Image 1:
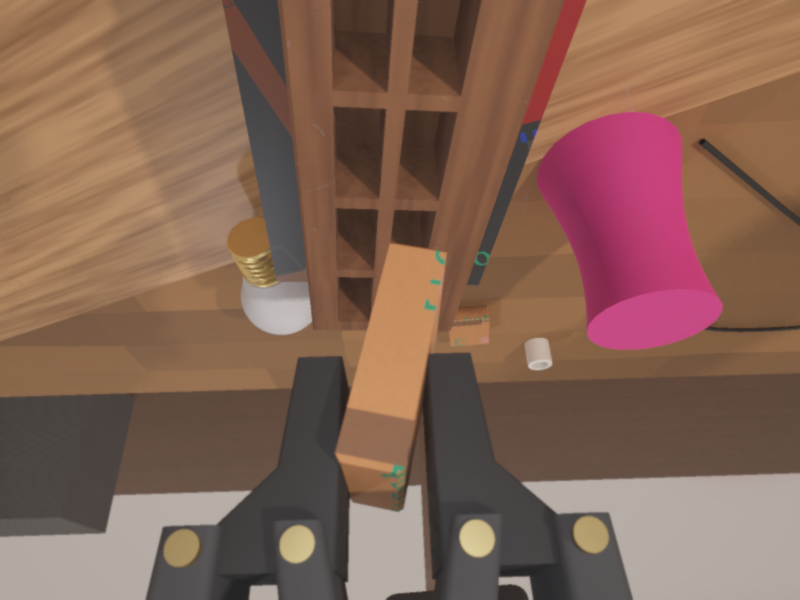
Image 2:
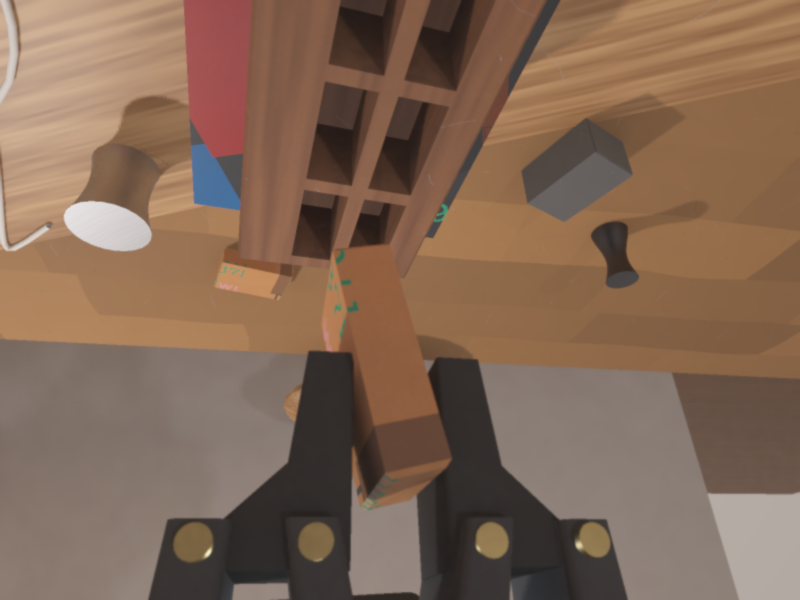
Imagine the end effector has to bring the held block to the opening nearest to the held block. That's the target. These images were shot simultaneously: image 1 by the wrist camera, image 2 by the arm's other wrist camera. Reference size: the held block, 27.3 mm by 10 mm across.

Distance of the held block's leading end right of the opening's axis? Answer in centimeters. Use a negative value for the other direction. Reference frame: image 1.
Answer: -0.31
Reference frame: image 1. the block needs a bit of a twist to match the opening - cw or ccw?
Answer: cw
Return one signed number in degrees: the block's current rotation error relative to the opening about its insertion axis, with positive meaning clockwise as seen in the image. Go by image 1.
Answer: -4.7
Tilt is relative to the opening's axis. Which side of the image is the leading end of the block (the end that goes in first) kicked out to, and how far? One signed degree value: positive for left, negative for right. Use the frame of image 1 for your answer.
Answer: -12.9°
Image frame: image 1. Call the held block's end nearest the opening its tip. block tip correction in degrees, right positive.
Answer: -12.9
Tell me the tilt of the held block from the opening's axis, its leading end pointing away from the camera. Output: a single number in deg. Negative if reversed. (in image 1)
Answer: 2.2
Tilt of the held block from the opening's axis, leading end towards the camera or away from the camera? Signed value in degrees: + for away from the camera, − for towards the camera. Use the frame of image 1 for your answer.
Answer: 2.2
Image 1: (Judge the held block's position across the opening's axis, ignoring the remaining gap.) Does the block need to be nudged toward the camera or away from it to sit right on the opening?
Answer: Away from it
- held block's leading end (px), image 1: x=416, y=287
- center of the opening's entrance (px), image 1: x=423, y=159
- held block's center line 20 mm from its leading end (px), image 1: x=396, y=380
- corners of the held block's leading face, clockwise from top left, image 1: x=395, y=243, x=442, y=250, x=434, y=322, x=396, y=316
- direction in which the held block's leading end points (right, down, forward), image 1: [0.20, -0.83, 0.52]
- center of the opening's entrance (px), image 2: x=339, y=139
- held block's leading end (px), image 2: x=351, y=284
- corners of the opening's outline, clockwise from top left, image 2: x=324, y=81, x=379, y=92, x=351, y=186, x=306, y=178
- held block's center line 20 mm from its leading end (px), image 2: x=375, y=381
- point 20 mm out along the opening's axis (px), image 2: x=337, y=210
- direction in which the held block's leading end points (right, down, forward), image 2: [-0.25, -0.86, 0.44]
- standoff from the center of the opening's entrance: 3.59 cm
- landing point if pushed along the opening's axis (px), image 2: x=353, y=148
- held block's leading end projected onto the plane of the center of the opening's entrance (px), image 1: x=409, y=152
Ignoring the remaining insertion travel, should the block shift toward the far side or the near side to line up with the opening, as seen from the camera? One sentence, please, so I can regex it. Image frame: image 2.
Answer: It should shift toward the near side.
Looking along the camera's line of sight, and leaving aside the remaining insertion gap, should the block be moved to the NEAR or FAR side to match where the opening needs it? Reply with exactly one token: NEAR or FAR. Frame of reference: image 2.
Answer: NEAR
